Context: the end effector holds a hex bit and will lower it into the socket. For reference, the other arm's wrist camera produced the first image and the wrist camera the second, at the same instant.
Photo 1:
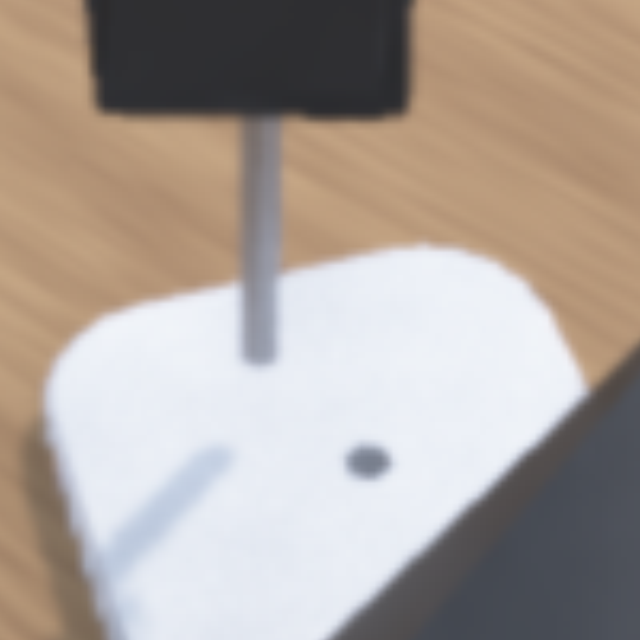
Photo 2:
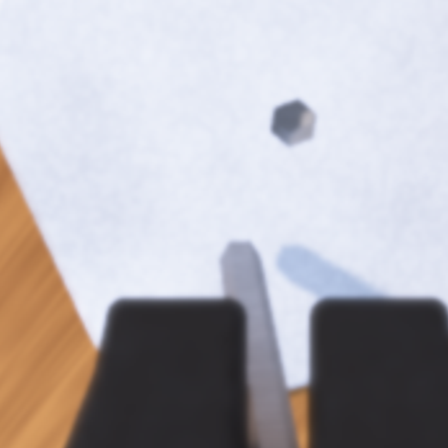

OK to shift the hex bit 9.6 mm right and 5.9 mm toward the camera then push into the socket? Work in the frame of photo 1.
Not yet. Swing the hex bit's tail end 2 degrees left and 4 degrees away from the camera, pivoting on its tip. Roll it 18 degrees counterclockwise, as seen from its tail end. Then make that move, and guide it straight in.
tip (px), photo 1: (259, 354)
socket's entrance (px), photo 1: (367, 461)
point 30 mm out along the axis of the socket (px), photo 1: (365, 220)
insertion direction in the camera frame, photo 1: [0.03, 0.76, 0.65]
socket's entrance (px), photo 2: (293, 123)
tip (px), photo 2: (239, 257)
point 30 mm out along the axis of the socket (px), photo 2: (303, 244)
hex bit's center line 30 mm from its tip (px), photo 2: (262, 392)
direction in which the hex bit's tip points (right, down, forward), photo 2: [-0.08, -0.48, 0.87]
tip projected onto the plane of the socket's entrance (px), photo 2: (240, 224)
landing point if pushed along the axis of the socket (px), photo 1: (262, 417)
